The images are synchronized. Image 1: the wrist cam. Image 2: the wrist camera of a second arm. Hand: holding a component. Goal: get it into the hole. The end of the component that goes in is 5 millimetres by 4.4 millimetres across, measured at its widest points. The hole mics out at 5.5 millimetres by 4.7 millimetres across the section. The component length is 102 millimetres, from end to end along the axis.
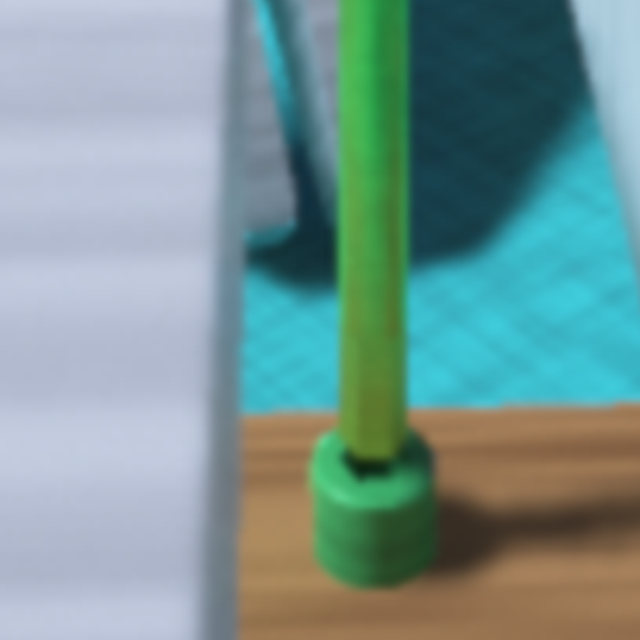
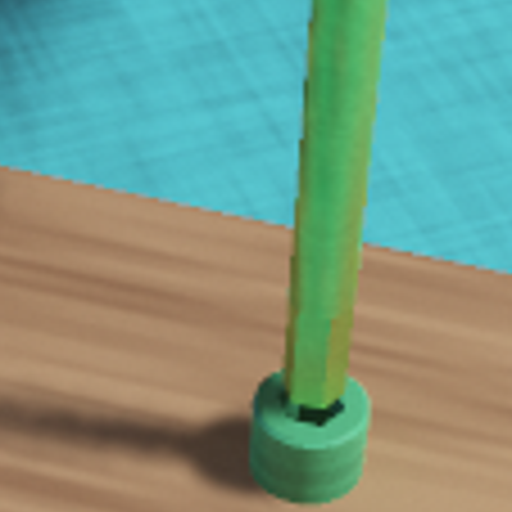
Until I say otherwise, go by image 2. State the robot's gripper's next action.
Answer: It's lined up and straight, so guide it straight in.
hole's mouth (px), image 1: (374, 457)
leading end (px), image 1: (374, 440)
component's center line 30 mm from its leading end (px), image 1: (372, 64)
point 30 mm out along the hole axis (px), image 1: (373, 82)
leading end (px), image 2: (313, 389)
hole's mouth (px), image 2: (311, 402)
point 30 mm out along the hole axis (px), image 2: (339, 97)
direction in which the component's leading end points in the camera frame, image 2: [-0.02, 0.63, 0.78]
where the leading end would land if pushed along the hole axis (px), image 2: (312, 402)
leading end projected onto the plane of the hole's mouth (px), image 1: (374, 458)
